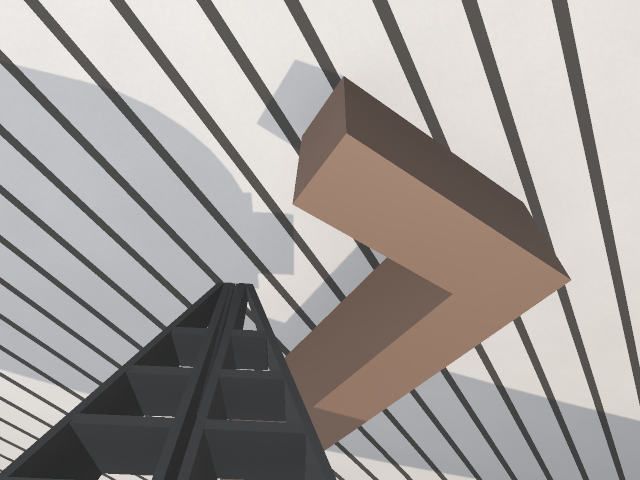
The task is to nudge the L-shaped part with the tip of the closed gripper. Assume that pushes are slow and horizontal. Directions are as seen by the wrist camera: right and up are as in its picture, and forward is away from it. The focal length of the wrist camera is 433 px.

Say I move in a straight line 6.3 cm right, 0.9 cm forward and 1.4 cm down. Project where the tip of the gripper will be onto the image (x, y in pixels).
[471, 339]

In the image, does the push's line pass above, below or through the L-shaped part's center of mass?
Above it

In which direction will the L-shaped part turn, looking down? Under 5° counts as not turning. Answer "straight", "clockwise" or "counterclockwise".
clockwise
